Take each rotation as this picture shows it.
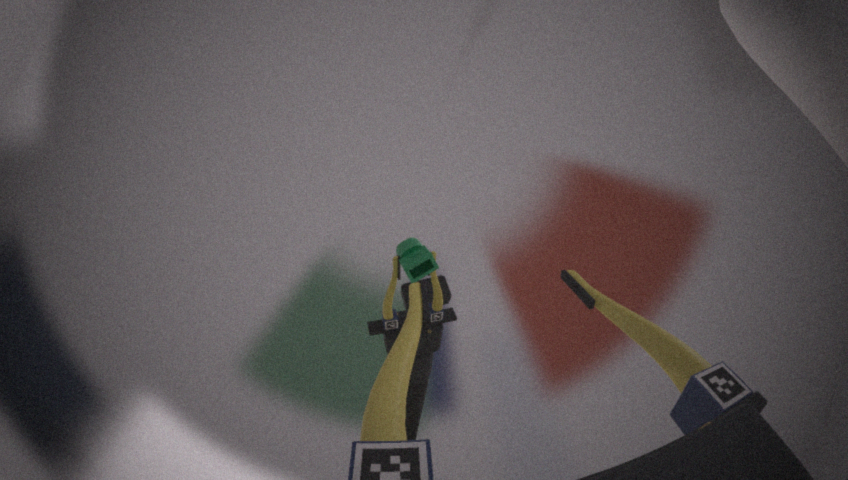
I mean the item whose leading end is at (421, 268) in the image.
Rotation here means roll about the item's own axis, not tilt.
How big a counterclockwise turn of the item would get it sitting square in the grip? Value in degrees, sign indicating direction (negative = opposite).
-25
